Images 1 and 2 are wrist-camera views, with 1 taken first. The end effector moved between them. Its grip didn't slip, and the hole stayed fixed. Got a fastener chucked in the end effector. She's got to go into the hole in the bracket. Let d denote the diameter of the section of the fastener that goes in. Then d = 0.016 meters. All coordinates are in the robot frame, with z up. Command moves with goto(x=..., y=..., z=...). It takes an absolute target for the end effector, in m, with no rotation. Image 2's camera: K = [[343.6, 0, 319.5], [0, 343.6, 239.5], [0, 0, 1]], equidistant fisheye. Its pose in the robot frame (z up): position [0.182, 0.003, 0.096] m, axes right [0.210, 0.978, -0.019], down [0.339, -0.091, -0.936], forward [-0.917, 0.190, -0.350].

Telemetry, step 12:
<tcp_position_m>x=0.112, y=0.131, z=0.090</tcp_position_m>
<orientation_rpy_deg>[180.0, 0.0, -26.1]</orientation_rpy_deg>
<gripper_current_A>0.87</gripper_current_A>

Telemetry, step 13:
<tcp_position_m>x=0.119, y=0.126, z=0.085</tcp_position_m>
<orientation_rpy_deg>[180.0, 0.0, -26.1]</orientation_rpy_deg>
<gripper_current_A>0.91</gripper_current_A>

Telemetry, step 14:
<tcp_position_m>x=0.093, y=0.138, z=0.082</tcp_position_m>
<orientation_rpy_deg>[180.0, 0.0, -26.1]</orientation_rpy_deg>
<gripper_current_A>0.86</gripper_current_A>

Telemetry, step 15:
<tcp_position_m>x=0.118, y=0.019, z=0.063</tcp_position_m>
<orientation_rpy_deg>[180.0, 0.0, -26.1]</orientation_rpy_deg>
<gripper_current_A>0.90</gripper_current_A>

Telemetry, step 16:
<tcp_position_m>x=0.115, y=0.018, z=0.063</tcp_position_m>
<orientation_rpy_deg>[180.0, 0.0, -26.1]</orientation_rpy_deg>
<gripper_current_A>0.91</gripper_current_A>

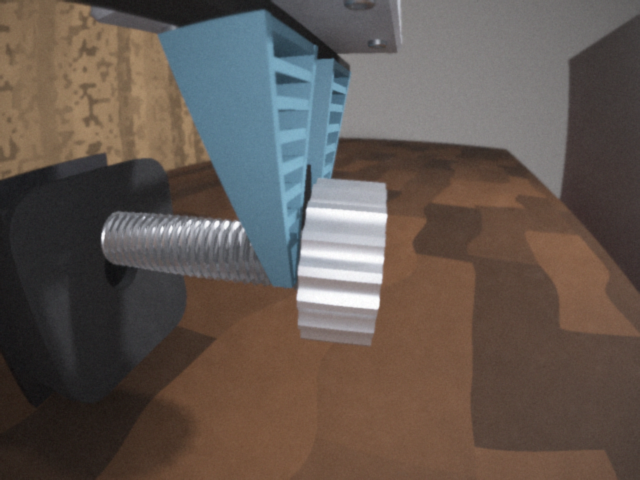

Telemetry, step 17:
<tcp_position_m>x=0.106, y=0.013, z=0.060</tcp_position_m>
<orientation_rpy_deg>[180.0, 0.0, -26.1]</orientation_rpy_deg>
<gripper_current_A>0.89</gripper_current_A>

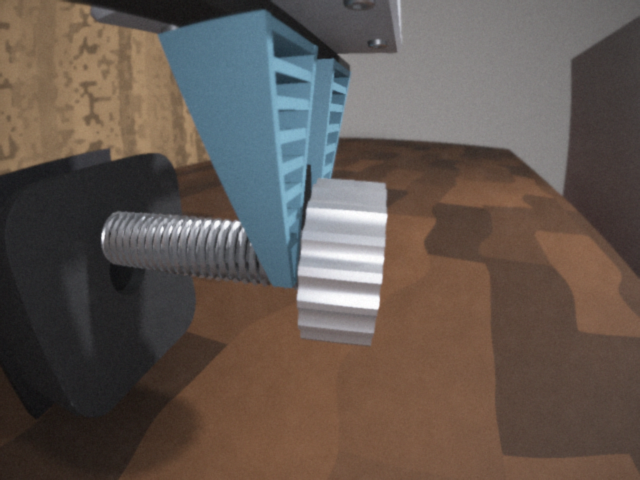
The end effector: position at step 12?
x=0.112, y=0.131, z=0.090
